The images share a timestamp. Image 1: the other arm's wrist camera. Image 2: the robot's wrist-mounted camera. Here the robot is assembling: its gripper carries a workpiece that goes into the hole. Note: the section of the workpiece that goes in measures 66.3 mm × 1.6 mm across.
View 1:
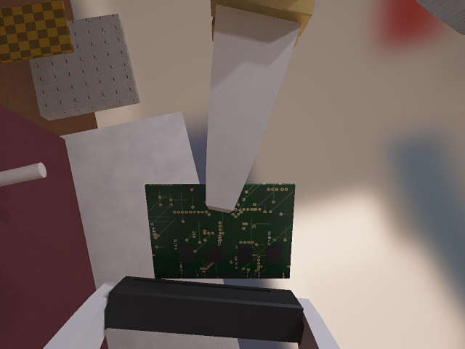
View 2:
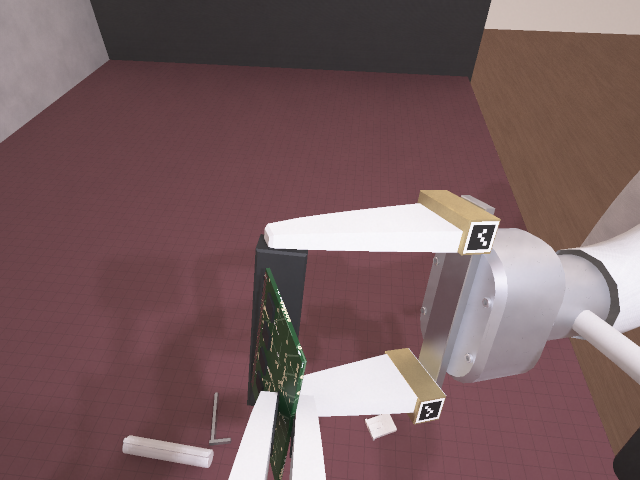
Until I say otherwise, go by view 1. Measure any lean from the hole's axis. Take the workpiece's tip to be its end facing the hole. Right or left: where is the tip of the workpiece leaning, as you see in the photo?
right
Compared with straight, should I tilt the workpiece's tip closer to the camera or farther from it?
Closer to the camera.
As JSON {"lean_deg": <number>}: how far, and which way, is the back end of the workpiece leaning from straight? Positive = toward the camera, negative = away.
{"lean_deg": 20}
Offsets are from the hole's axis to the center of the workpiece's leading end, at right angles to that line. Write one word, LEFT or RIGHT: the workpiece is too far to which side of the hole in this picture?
RIGHT
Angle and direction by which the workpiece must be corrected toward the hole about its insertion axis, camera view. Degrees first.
2° counterclockwise
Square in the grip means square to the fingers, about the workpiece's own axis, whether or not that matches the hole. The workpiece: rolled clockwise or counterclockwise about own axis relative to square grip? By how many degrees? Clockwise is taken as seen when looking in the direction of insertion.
3 degrees clockwise
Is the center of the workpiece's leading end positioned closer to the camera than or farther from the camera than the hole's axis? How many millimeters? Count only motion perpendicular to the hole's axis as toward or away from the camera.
1.3 mm farther
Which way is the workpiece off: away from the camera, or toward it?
away
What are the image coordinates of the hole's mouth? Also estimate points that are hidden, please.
(202, 285)
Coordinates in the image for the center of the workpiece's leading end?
(222, 277)
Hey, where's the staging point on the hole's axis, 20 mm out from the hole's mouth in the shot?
(206, 244)
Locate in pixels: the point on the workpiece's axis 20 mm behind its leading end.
(221, 242)
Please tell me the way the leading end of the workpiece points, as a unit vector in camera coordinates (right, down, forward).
[0.01, 0.95, 0.32]
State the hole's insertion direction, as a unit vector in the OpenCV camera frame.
[-0.10, 0.99, -0.03]
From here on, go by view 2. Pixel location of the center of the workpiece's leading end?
(259, 330)
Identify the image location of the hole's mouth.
(262, 342)
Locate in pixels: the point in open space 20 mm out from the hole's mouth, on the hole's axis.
(255, 373)
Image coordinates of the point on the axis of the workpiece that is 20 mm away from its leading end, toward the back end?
(270, 366)
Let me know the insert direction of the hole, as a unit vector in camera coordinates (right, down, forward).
[0.01, -0.40, 0.91]
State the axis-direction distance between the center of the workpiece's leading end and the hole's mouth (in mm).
4.1
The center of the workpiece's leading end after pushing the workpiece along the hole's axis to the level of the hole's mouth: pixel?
(260, 325)
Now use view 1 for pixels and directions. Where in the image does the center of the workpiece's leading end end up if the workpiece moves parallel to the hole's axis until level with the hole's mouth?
(221, 286)
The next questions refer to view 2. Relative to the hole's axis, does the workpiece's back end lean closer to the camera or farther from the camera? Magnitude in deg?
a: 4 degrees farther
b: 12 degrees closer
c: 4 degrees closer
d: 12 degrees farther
a
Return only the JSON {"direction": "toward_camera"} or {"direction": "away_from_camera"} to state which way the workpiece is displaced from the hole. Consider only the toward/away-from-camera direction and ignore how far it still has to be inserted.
{"direction": "toward_camera"}
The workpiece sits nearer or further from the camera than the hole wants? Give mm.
Nearer, 9.1 mm.
